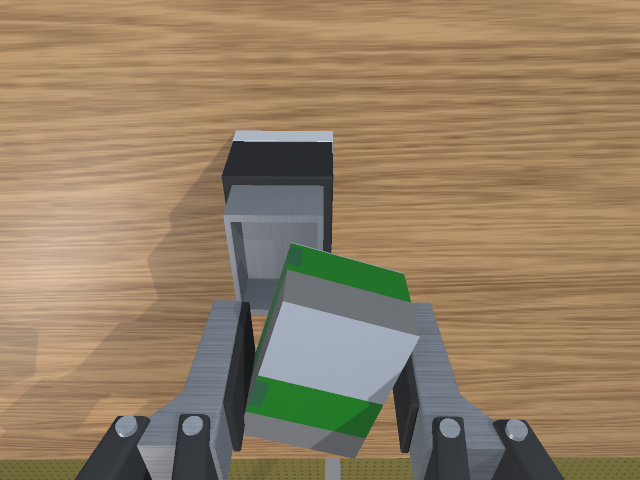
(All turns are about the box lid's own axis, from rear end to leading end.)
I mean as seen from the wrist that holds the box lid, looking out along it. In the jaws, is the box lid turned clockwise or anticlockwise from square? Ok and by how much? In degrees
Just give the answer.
17.0 degrees clockwise
